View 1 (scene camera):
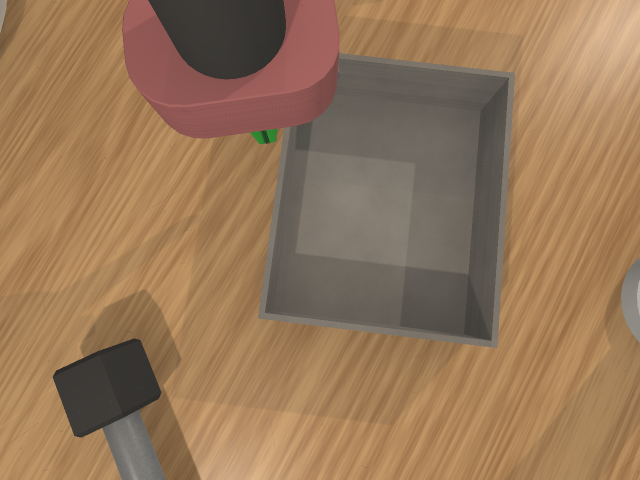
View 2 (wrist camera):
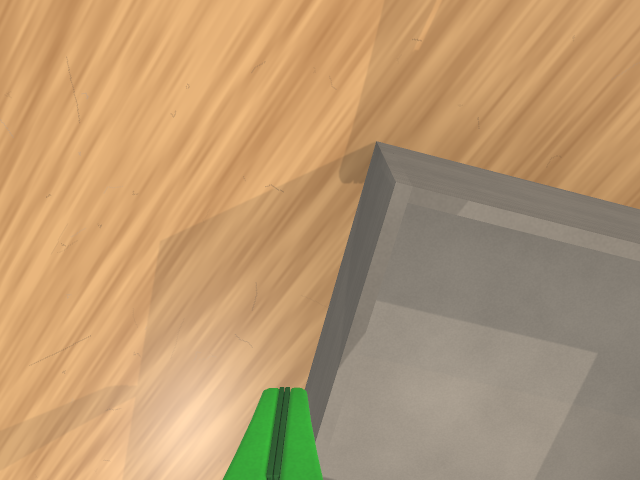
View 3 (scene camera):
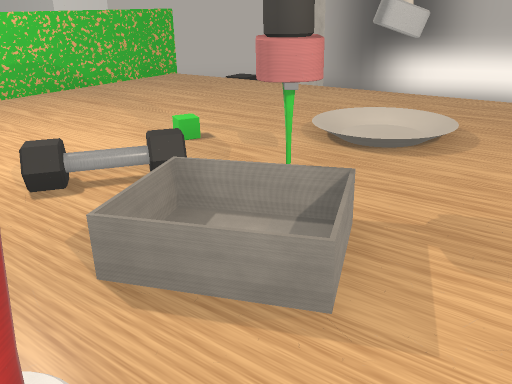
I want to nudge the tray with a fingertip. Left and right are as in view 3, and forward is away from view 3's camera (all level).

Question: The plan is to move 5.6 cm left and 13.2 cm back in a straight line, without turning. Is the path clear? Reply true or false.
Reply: false
